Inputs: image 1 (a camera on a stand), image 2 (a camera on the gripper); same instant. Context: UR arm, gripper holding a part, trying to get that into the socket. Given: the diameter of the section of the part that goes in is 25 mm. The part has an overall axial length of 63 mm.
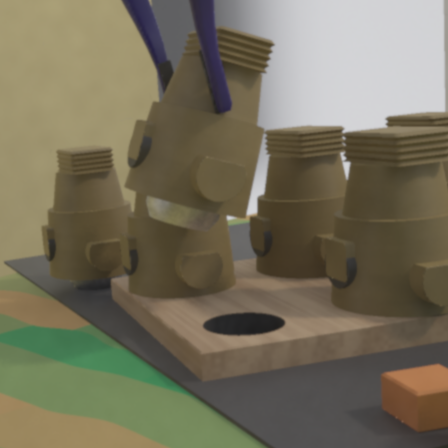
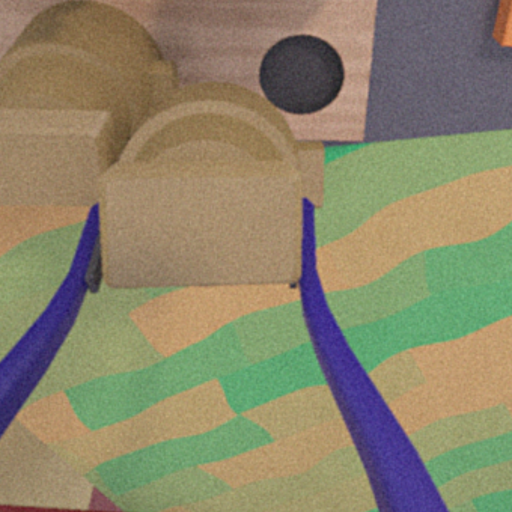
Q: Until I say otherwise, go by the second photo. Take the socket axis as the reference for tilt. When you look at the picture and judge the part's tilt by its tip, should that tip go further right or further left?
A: The tip should go further right.

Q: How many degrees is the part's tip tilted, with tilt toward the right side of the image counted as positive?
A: -2°

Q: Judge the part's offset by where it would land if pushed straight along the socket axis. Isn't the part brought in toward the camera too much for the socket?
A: No

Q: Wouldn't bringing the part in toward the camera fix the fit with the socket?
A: Yes

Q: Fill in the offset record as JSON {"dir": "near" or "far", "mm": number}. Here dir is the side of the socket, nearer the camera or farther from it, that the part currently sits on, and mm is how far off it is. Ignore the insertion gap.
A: {"dir": "far", "mm": 12}

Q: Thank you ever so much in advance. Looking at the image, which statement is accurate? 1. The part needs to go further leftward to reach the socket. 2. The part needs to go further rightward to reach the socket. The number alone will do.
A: 2

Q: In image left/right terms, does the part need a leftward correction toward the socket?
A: No

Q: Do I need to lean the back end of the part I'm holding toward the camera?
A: No.

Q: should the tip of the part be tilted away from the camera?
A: no
